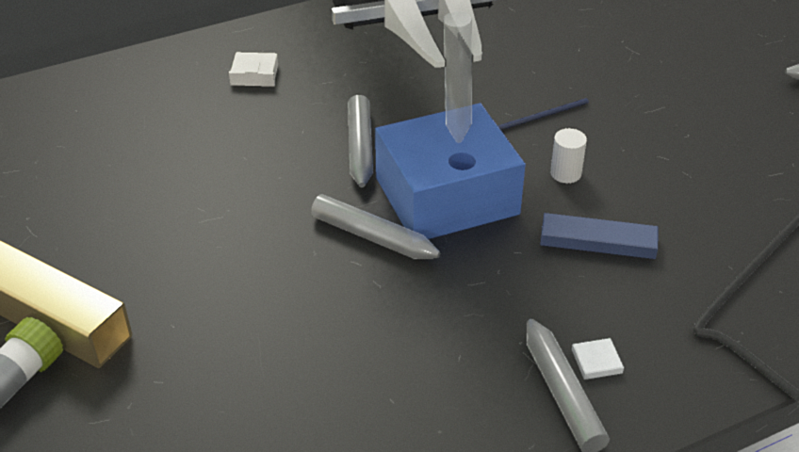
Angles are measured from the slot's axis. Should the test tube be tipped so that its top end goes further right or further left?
right
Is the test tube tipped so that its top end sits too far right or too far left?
left
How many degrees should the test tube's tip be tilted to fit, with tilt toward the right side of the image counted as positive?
-3°
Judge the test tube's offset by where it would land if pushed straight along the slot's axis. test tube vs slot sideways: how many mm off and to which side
2.7 mm, left
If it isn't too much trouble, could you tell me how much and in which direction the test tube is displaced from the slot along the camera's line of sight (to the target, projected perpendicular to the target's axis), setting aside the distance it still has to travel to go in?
7.0 mm away from the camera
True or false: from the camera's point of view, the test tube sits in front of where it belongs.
False
